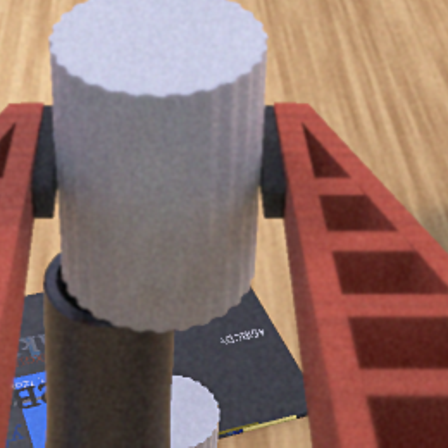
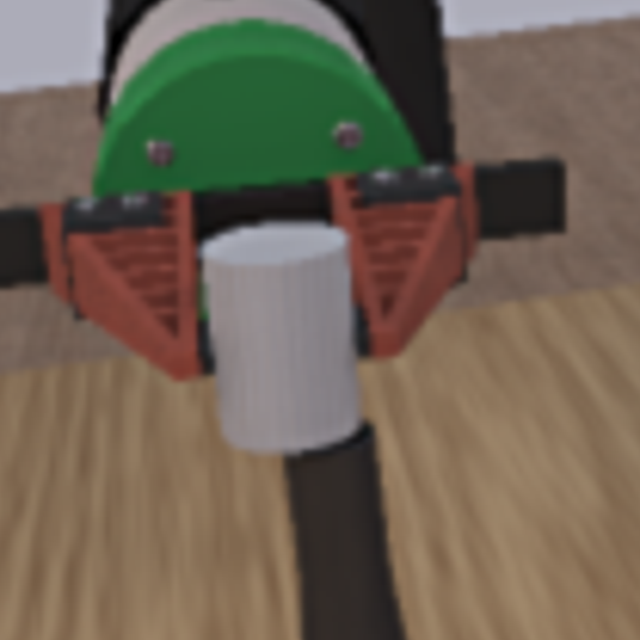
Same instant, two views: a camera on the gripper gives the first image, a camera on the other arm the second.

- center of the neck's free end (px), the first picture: (110, 277)
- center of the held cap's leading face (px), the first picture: (158, 262)
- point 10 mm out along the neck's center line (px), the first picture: (111, 205)
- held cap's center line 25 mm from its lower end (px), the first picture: (158, 67)
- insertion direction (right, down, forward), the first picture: [-0.03, 0.87, 0.49]
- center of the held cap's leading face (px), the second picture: (291, 425)
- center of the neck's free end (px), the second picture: (327, 433)
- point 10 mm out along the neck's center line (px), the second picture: (320, 371)
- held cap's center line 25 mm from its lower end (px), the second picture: (276, 266)
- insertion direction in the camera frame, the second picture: [0.09, 0.93, 0.34]
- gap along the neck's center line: 2.2 mm
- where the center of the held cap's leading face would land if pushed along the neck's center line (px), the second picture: (293, 438)
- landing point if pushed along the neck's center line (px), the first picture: (157, 277)
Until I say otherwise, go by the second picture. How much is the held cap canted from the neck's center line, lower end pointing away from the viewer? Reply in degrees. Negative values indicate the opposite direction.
0
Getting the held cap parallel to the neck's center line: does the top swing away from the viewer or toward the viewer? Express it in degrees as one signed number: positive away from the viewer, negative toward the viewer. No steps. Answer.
0
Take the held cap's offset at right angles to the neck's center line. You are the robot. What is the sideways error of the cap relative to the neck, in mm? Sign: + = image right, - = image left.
-5.2 mm
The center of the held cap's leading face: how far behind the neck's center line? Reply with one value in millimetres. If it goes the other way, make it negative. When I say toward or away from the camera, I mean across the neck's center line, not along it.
-0.3
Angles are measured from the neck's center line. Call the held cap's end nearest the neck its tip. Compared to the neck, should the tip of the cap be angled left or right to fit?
Right.
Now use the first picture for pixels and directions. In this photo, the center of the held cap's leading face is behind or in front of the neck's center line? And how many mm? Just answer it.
behind, 0.2 mm
